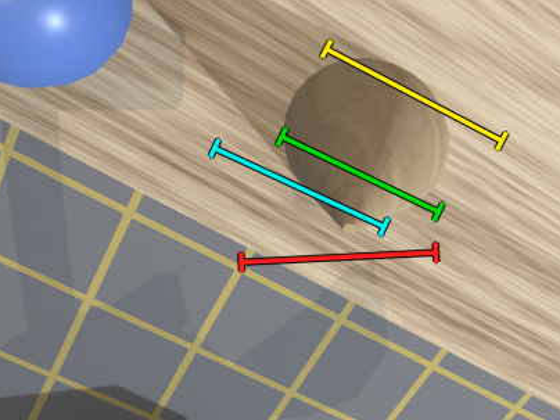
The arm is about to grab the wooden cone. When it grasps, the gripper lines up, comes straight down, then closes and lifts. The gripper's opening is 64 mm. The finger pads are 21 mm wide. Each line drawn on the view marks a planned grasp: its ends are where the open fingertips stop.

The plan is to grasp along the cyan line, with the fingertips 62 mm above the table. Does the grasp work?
Yes
